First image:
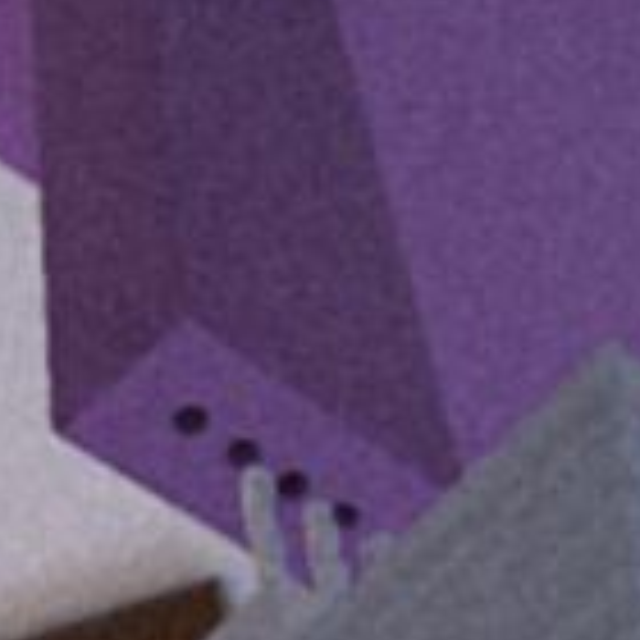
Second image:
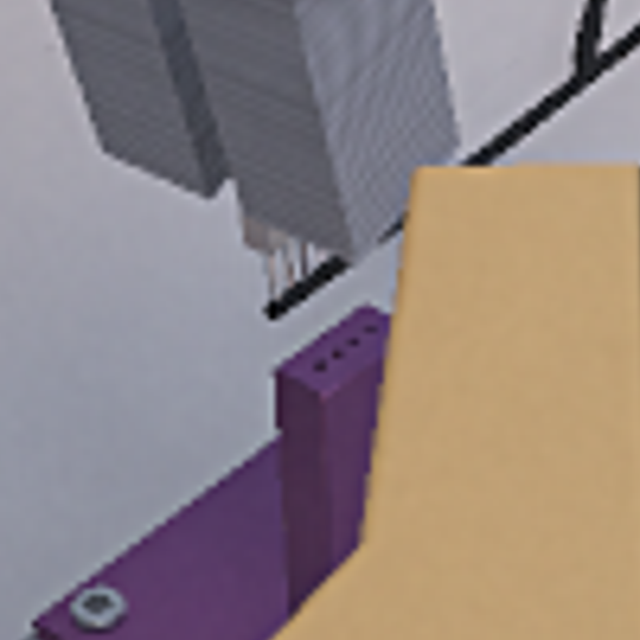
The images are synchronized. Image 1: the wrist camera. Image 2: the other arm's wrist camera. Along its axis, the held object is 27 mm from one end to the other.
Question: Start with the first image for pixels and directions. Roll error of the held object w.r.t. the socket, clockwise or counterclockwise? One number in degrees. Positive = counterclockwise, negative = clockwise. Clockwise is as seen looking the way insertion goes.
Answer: 4

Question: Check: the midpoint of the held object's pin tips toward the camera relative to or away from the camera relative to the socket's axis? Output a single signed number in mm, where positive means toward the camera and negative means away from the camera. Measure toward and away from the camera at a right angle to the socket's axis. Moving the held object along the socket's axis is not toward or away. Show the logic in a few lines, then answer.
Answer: The first image: tip at (347, 529), socket at (267, 470)
The second image: tip at (297, 278), socket at (344, 346)
Let g be the gap along the axis, d the offset away from the first image's camera, and s the offset to the right in the first image
s ≈ 2.3 mm
In the first image it looks 2.3 mm out along the axis: 0.68 g + 0.74 d - 0.02 s = 2.3
In the second image it looks -4.6 mm across the axis (right is positive): 0.99 d - 0.16 s = -4.6
Solving: g = 8.1 mm, d = -4.3 mm
=> 4.3

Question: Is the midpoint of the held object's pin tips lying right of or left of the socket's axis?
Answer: right
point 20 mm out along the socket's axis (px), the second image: (338, 190)
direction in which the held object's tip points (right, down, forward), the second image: [0.08, 0.79, 0.61]
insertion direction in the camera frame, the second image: [0.04, 0.78, 0.62]
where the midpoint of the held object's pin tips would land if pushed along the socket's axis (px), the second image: (300, 339)
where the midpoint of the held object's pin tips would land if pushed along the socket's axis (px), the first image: (314, 369)

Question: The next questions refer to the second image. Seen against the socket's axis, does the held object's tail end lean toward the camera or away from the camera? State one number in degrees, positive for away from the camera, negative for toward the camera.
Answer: 0
